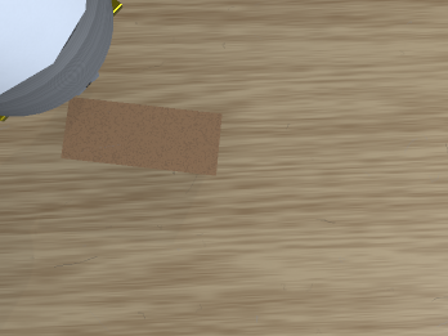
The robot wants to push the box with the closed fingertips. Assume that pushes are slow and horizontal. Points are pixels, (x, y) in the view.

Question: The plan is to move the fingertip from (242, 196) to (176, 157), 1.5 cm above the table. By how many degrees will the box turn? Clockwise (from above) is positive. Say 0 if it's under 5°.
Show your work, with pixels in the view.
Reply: In the view, it goes mostly left.
The center of mass is at (144, 138).
The push's line passes through the center of mass.
Pushing left, through the center of mass, slides it with almost no turn.
Answer: 0
